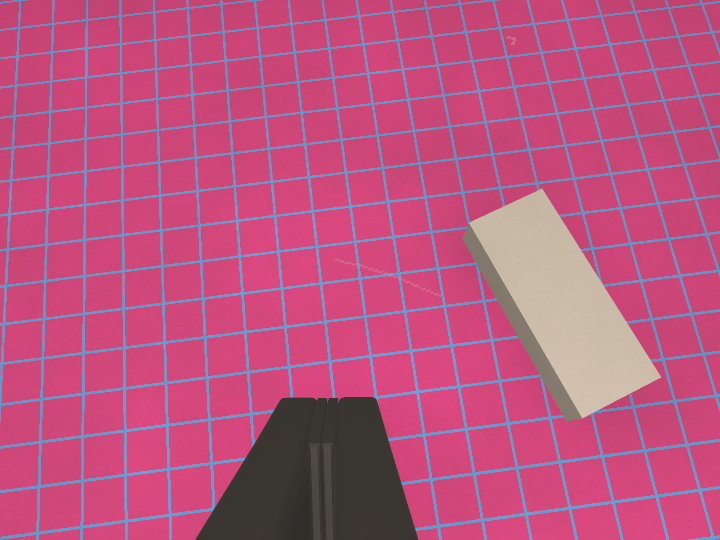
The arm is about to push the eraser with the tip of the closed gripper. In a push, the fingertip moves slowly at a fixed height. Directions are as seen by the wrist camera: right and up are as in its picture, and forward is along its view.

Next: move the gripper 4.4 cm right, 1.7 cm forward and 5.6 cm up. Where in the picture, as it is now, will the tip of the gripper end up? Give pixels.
(497, 214)

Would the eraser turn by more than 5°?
Yes

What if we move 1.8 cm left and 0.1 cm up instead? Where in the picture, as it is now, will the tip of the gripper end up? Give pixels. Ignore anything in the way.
(254, 442)
